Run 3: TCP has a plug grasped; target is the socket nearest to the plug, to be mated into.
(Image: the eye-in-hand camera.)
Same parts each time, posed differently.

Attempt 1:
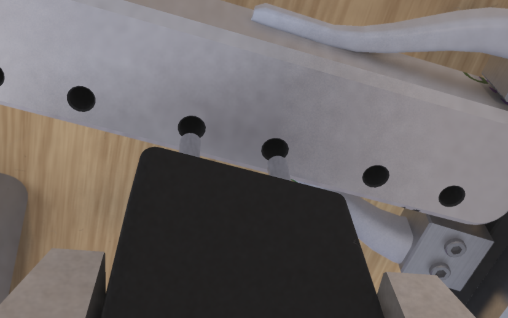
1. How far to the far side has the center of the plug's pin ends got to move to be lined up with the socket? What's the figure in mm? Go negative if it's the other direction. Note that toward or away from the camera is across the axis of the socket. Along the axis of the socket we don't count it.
0.0
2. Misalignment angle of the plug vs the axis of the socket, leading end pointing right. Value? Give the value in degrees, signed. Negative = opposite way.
0
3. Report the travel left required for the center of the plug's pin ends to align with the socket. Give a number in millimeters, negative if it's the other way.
0.0
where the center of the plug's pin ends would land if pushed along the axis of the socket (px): (233, 139)

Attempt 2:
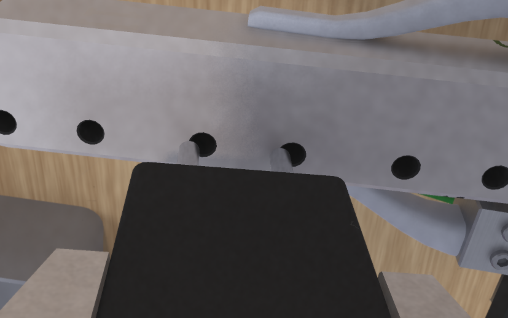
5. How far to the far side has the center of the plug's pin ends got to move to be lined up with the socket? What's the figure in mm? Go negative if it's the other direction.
0.2
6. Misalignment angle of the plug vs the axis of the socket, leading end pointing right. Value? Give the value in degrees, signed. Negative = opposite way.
-4
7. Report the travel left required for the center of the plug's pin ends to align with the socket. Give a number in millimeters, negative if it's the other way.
-2.6
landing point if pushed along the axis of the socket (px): (234, 148)

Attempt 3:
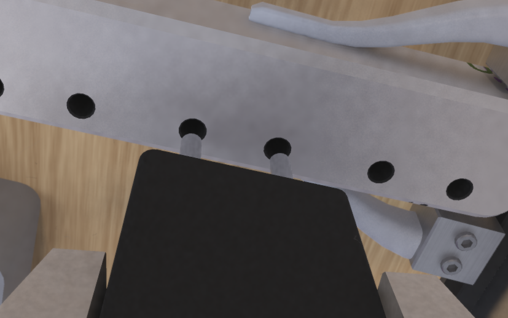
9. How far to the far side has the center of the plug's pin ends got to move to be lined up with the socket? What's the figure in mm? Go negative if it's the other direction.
0.1
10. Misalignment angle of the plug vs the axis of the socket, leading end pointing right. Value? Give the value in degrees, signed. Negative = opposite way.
0
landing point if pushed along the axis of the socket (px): (235, 139)

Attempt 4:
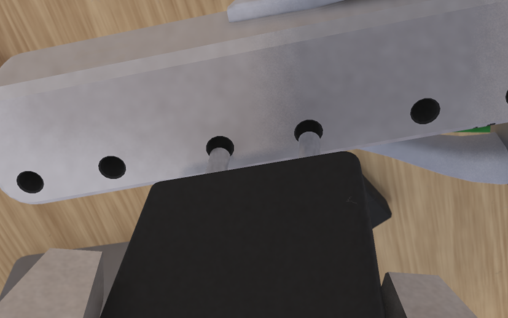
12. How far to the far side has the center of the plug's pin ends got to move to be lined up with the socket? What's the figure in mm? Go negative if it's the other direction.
-0.1
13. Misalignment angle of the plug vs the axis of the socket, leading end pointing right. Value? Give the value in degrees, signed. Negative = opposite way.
8
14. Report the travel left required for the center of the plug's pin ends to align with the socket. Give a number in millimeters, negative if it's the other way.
-0.2
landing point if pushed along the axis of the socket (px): (262, 140)

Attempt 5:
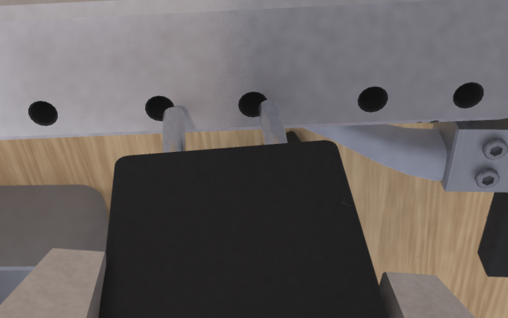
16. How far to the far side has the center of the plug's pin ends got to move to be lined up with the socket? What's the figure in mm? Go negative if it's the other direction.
0.6
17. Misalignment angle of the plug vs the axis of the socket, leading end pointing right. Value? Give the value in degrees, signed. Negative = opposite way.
-3
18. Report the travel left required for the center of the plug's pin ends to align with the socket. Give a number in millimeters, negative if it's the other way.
3.0
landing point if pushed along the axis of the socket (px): (221, 104)

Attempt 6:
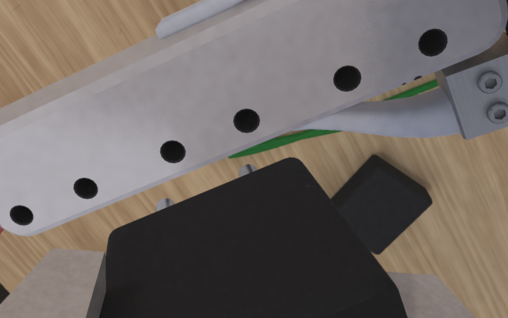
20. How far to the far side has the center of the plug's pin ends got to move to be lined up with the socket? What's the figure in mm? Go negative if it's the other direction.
-6.0
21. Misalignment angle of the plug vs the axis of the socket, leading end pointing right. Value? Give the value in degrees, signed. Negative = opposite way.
-8
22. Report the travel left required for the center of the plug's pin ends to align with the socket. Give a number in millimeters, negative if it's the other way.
0.8
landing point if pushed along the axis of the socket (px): (210, 159)

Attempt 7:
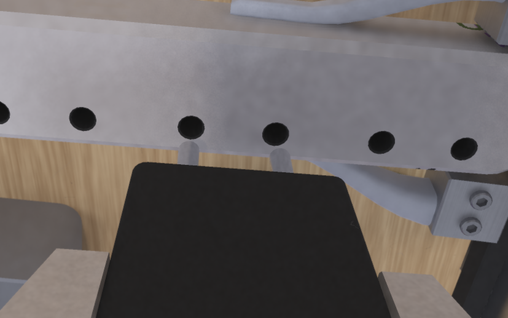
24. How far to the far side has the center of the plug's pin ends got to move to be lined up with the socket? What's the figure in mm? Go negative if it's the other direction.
0.0
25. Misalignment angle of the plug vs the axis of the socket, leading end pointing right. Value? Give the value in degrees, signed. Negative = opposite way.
0
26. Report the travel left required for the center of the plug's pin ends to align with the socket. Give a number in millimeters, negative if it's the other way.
0.0
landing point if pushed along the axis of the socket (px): (233, 131)

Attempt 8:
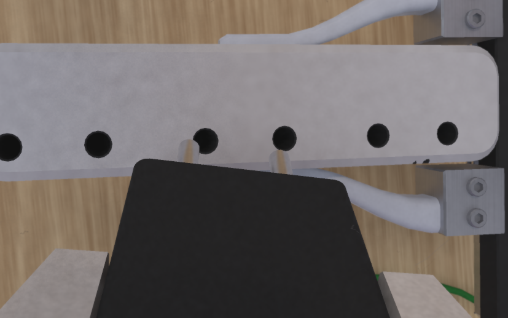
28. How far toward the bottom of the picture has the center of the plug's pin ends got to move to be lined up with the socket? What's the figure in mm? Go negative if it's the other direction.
-2.2
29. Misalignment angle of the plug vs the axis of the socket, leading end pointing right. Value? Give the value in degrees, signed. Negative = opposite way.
11
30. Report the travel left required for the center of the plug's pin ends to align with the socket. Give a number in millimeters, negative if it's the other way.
-5.8
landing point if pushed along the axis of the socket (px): (221, 149)
